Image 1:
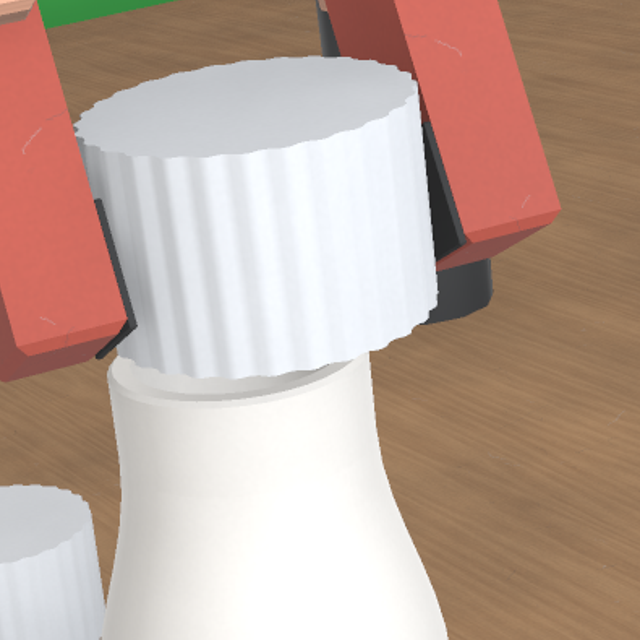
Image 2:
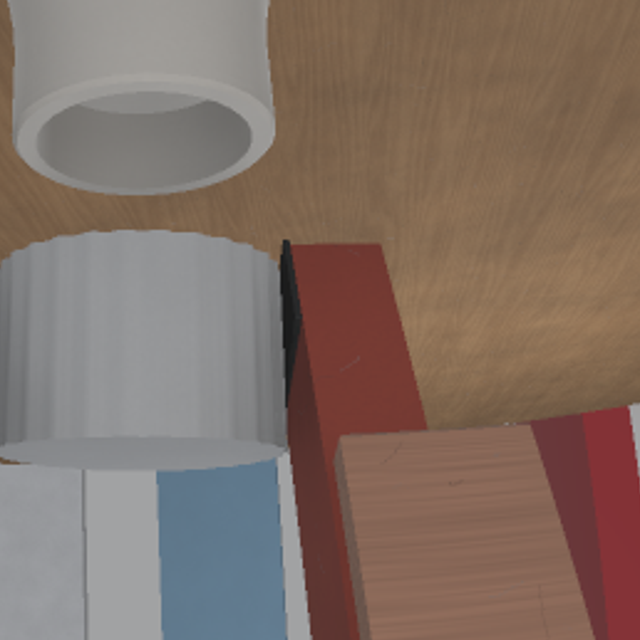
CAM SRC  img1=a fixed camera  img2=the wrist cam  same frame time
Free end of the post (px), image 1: (236, 353)
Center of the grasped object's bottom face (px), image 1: (272, 311)
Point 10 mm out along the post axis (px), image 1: (228, 284)
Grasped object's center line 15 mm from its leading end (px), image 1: (257, 198)
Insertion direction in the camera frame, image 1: [0.11, 0.94, 0.34]
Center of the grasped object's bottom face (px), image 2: (138, 276)
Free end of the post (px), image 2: (144, 144)
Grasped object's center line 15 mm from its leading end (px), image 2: (138, 374)
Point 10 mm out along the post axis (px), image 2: (146, 212)
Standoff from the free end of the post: 12.1 mm
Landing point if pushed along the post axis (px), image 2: (136, 202)
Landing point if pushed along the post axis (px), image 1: (282, 400)
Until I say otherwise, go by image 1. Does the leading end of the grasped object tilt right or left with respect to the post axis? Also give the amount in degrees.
1.0° right
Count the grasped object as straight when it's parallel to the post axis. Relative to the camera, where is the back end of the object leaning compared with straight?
Toward the camera
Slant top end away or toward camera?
away
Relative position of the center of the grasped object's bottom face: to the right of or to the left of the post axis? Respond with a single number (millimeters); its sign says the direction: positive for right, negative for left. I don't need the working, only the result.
+5.2
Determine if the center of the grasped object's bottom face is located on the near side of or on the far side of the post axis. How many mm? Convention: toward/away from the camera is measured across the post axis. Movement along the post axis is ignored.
19.4 mm to the near side
